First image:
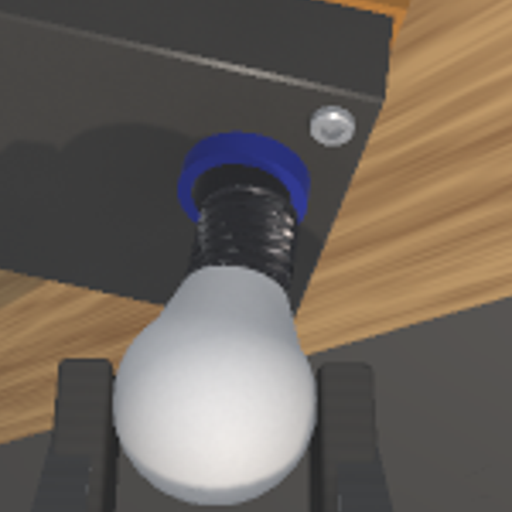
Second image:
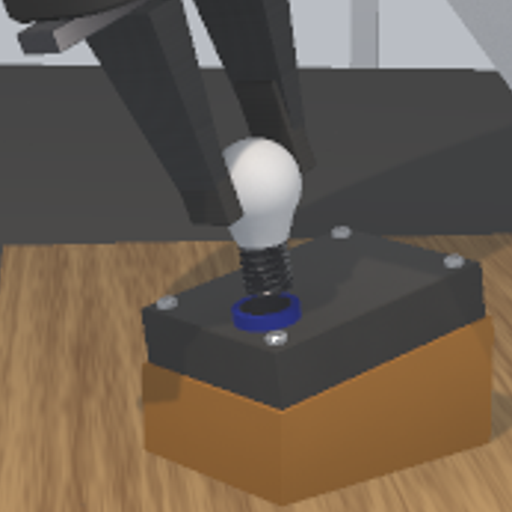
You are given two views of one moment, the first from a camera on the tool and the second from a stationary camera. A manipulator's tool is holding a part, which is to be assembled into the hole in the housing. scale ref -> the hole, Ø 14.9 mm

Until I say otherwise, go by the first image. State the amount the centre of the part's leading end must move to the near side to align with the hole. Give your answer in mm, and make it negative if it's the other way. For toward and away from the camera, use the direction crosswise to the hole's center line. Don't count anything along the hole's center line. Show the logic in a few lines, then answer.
The first image: leading end at (251, 216), hole at (241, 199)
The second image: leading end at (268, 288), hole at (265, 304)
Let g be the gap along the axis, d the offset away from the first image's camera, and s the offset to the right in the first image
s ≈ 1.8 mm
In the first image it looks 1.9 mm out along the axis: 0.76 g + 0.65 d - 0.01 s = 1.9
In the second image it looks 1.5 mm across the axis (right is positive): -0.65 d - 0.76 s = 1.5
Solving: g = 6.3 mm, d = -4.4 mm
Answer: -4.4
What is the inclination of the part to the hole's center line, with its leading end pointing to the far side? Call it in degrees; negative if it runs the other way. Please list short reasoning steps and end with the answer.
If it were straight, the part would be seen about 50° from end-on
It's seen about 50° from end-on
Its tail end leans 50 - 50 = 0°
Answer: 0
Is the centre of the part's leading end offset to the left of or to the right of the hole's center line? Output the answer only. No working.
Right
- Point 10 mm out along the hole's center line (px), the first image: (230, 253)
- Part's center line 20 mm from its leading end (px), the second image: (259, 218)
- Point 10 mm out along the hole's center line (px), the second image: (261, 270)
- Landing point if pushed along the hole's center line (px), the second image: (271, 310)
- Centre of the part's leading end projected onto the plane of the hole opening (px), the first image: (257, 182)
